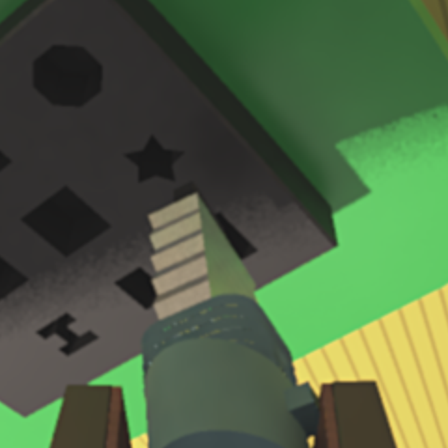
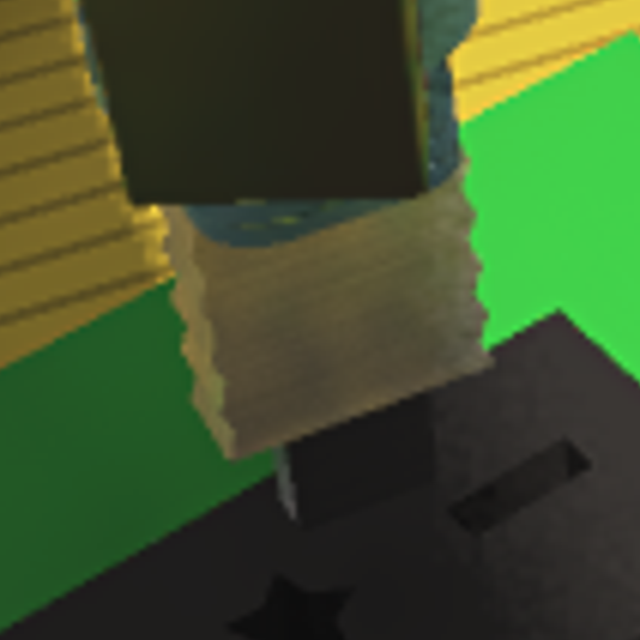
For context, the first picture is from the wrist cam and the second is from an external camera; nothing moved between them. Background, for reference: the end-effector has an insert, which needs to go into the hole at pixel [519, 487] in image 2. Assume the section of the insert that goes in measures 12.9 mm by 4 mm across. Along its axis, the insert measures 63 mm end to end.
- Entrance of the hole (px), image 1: (230, 236)
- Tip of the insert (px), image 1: (198, 208)
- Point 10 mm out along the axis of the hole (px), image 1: (232, 269)
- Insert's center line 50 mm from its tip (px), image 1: (228, 419)
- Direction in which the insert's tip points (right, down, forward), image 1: [-0.11, -0.69, 0.72]
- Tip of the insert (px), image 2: (361, 493)
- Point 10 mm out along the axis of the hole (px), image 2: (513, 411)
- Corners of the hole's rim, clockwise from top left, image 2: (443, 509), (564, 437), (594, 465), (473, 539)
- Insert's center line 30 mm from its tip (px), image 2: (318, 223)
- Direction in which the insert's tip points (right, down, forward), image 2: [0.02, 0.77, 0.64]
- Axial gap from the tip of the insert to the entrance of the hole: 7.1 mm
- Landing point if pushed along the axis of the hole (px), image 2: (368, 546)
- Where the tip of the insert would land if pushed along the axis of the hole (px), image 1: (199, 185)
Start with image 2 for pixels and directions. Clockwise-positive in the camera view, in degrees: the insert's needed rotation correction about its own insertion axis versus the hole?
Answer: -11°
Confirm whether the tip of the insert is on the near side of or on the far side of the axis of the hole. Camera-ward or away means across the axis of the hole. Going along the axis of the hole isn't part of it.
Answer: Near side
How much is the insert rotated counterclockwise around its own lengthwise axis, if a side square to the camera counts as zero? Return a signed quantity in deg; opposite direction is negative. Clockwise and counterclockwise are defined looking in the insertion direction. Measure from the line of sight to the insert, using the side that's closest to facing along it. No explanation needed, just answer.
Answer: 17
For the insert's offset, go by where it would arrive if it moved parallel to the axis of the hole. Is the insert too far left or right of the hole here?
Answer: left
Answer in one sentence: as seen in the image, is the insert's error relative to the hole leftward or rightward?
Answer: Its error is leftward.
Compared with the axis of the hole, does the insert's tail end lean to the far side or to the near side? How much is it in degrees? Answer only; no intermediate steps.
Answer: Far side, 5 degrees
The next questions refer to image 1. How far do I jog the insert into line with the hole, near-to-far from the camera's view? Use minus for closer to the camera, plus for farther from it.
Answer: +13.1 mm
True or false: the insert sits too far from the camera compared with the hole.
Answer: False
